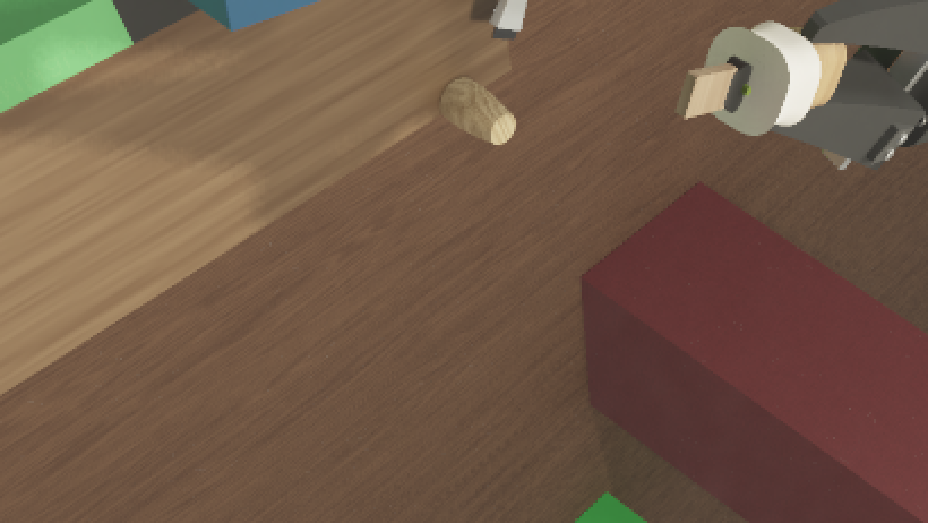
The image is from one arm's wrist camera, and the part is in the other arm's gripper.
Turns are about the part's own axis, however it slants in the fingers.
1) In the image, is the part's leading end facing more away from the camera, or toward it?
Toward
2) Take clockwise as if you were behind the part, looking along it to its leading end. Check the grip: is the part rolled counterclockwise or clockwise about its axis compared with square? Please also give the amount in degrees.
16° clockwise
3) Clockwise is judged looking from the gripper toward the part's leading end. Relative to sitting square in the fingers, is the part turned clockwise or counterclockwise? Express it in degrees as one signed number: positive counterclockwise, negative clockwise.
-16
